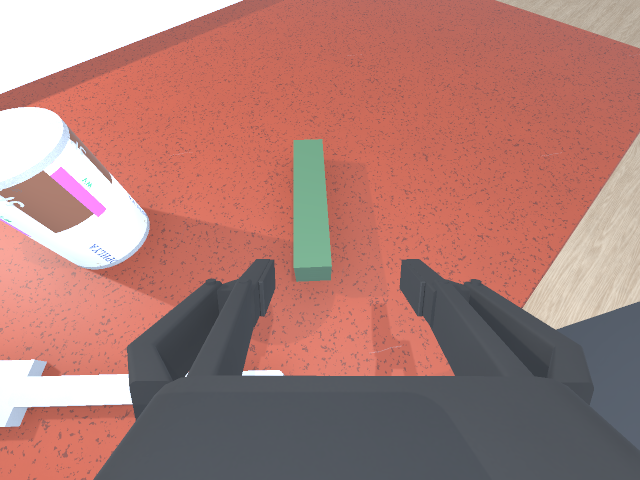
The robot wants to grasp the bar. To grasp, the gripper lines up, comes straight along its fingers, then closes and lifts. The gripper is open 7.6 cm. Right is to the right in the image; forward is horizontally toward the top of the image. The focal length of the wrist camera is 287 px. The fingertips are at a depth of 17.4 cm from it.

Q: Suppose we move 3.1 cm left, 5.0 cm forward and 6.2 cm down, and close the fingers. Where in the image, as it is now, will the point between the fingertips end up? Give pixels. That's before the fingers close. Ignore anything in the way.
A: (297, 250)

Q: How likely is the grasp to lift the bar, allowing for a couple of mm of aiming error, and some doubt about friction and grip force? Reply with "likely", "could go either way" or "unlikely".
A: likely

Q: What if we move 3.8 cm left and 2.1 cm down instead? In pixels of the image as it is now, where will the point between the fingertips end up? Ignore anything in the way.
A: (278, 286)

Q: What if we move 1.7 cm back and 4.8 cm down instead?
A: (335, 322)
